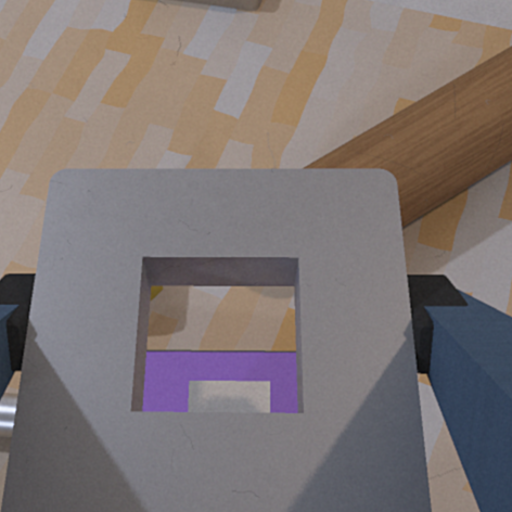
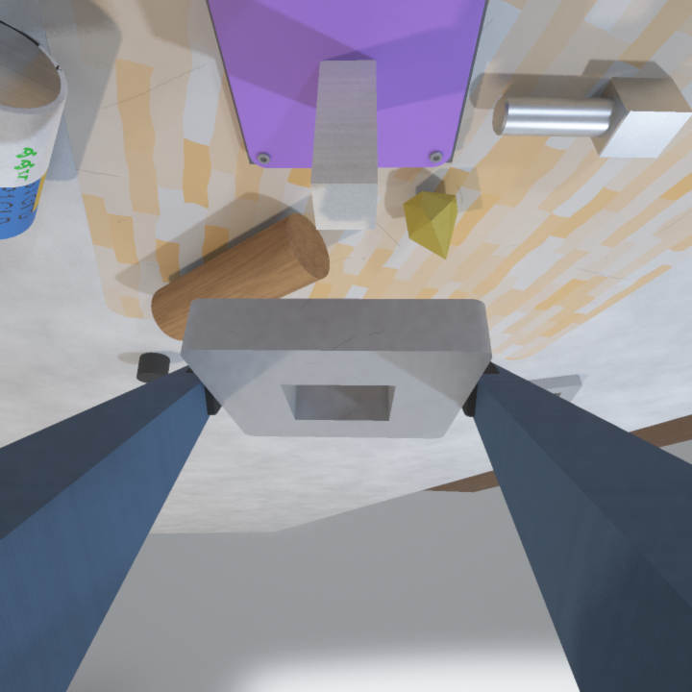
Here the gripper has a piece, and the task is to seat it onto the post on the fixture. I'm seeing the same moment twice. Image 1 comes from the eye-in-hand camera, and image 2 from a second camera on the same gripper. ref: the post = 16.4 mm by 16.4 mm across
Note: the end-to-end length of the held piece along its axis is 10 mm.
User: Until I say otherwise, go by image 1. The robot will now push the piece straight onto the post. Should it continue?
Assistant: Yes. It's lined up and straight, so push it straight on.
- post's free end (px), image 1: (228, 421)
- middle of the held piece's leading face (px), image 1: (221, 354)
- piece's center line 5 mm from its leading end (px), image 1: (219, 342)
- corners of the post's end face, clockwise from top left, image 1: (189, 380), (269, 381), (270, 464), (185, 463)
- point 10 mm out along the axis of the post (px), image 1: (227, 408)
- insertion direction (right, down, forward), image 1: [0.02, 0.44, 0.90]
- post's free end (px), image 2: (345, 208)
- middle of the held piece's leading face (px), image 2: (341, 361)
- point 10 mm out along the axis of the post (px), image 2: (344, 238)
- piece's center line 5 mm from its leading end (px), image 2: (340, 383)
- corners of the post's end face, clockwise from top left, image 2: (310, 183), (377, 183), (375, 229), (316, 229)
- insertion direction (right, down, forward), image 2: [0.02, -0.89, 0.45]
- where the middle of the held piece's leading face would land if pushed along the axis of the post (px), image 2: (345, 205)
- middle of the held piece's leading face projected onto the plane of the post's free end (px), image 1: (227, 426)

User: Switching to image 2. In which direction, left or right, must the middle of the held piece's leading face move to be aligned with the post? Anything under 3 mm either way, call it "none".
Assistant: none

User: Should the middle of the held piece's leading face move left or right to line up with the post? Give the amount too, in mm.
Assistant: left, 0.1 mm
